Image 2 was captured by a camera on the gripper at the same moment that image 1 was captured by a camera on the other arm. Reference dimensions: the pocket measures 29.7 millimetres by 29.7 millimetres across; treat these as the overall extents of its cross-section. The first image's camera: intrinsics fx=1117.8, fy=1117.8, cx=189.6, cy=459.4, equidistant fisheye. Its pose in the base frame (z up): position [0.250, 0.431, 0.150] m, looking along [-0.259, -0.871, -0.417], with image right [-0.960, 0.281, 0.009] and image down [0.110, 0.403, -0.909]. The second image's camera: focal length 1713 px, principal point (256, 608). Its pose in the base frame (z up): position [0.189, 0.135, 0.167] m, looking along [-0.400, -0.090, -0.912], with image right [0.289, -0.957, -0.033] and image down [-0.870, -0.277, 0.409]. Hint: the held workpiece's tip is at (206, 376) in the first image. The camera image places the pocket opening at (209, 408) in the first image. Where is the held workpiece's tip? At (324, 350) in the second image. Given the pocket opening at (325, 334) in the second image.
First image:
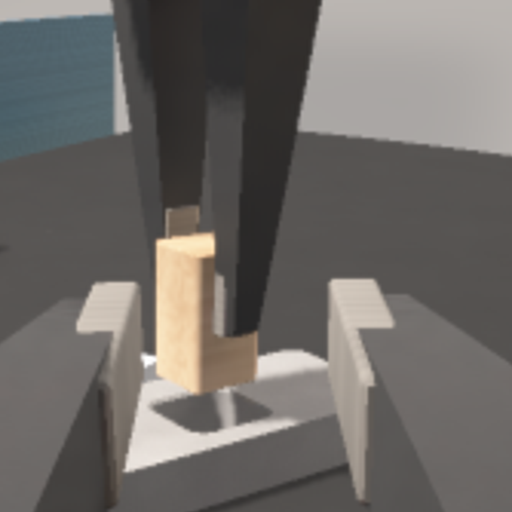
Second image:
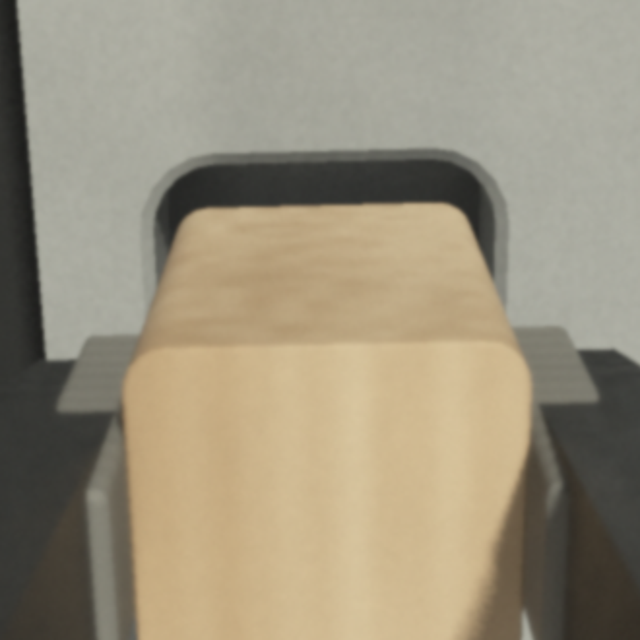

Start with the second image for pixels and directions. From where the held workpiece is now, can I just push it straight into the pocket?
Yes. It's lined up and straight, so push it straight in.
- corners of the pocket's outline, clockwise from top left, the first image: (144, 403), (220, 385), (276, 413), (198, 434)
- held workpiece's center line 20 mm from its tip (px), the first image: (207, 314)
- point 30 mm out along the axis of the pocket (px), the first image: (211, 316)
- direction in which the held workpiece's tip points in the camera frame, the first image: [-0.01, 0.91, 0.42]
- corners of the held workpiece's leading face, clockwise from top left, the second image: (174, 209), (471, 202), (465, 483), (187, 488)
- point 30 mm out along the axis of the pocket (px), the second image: (326, 443)
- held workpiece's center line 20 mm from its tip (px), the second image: (325, 425)
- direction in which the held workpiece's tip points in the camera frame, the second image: [0.03, -0.41, 0.91]
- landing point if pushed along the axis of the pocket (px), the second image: (323, 316)
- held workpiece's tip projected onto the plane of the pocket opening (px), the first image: (205, 409)
